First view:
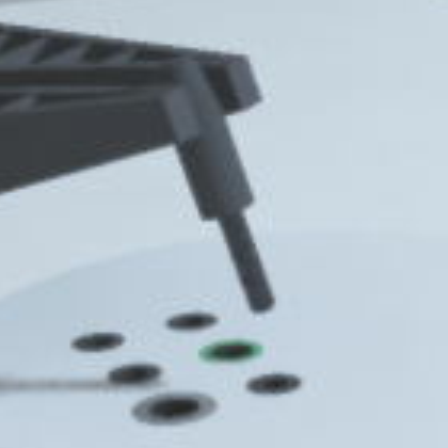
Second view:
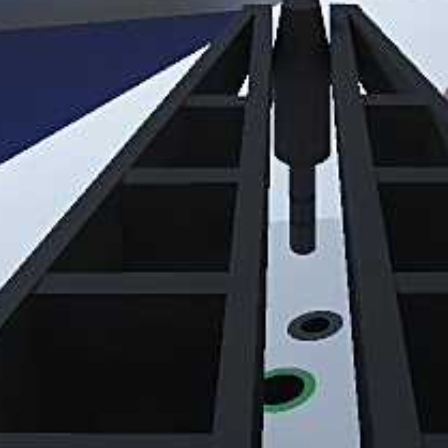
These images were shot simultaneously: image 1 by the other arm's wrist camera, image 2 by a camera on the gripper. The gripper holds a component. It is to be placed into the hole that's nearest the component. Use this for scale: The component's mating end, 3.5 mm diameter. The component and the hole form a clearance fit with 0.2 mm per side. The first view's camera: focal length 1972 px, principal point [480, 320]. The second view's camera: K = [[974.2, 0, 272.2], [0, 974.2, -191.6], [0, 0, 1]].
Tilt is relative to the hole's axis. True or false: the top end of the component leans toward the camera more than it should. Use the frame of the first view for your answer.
False
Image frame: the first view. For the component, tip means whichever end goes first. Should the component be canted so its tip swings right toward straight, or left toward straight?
Left
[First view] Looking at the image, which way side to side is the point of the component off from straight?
Right
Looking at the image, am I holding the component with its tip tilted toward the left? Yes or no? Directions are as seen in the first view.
No
